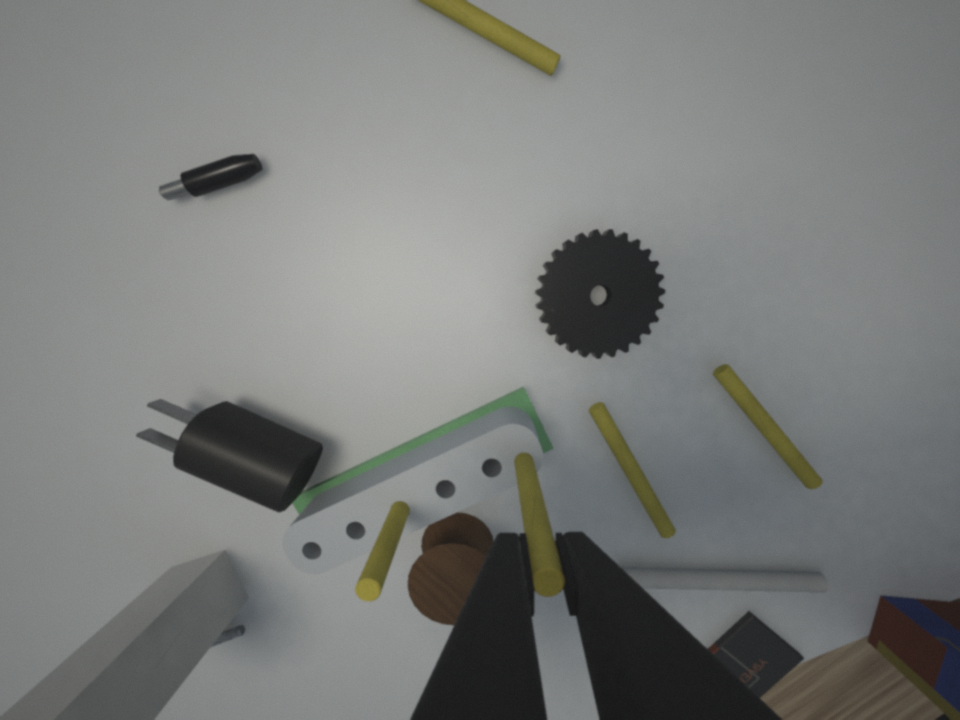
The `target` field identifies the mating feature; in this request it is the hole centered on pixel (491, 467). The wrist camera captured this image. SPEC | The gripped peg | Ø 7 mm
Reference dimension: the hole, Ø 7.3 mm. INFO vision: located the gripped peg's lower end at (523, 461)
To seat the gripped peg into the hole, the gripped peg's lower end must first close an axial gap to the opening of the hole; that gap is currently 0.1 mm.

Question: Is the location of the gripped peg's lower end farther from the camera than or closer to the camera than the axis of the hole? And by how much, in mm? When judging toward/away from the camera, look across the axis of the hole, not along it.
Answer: Closer, 1.4 mm
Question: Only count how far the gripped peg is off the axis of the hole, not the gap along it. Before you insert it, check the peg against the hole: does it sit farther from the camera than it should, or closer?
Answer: Closer
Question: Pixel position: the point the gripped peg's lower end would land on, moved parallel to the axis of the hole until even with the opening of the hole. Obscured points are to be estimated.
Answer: (523, 461)
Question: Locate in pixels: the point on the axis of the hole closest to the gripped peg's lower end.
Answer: (491, 468)
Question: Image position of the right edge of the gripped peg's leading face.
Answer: (532, 460)
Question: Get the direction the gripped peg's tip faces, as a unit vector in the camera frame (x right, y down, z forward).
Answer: [0.00, -0.17, 0.99]
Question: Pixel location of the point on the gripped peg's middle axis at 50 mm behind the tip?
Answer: (539, 540)
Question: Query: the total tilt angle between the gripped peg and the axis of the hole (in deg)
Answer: 0°
